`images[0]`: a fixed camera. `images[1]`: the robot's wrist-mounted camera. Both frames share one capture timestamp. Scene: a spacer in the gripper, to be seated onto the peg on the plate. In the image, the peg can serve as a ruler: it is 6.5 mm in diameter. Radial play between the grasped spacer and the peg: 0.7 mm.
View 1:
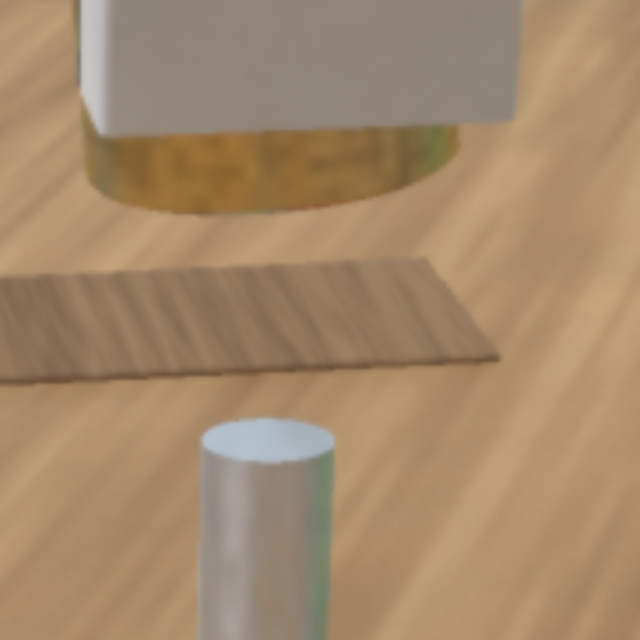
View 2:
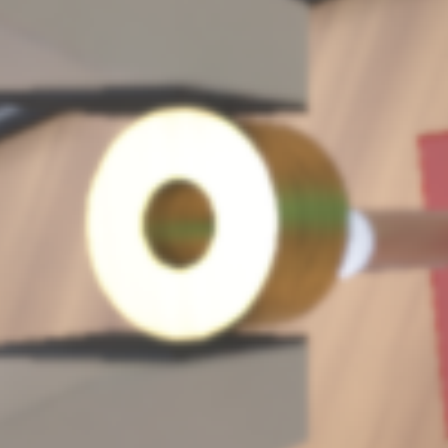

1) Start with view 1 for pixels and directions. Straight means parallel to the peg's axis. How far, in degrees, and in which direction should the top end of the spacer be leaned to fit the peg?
5° to the right
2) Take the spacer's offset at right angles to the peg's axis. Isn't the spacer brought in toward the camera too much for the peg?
No
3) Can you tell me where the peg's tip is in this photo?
[268, 440]
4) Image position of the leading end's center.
[272, 163]
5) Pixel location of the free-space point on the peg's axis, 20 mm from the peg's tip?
[278, 32]
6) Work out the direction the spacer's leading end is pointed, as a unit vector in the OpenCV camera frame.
[0.11, 0.90, 0.42]
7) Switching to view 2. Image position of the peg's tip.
[341, 241]
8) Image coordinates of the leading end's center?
[266, 224]
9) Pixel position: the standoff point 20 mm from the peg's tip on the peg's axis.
[220, 244]
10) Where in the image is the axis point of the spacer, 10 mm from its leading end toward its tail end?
[188, 223]
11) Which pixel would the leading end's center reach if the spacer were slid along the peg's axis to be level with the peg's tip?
[342, 224]
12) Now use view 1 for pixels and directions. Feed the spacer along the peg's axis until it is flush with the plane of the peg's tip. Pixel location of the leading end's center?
[265, 429]
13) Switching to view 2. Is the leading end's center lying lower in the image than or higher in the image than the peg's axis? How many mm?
2 mm higher
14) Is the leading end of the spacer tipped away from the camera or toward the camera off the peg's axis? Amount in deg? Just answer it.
5° toward
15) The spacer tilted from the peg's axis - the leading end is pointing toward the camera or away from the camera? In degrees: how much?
5° toward
